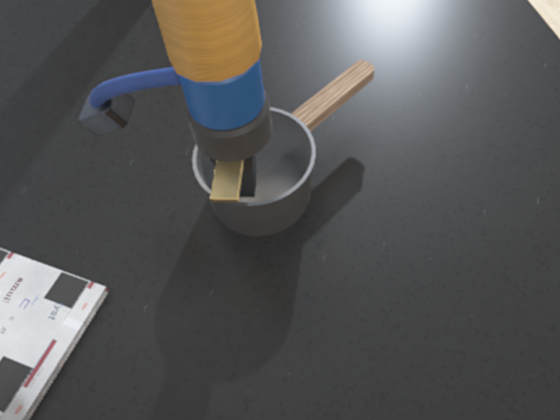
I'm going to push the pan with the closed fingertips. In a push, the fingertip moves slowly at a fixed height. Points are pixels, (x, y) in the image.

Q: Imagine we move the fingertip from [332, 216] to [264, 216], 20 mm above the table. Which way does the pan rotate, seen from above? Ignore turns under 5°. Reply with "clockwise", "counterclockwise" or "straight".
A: clockwise

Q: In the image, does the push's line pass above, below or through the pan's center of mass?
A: Below it

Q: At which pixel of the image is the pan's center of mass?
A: [264, 172]

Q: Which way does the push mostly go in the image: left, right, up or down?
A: left
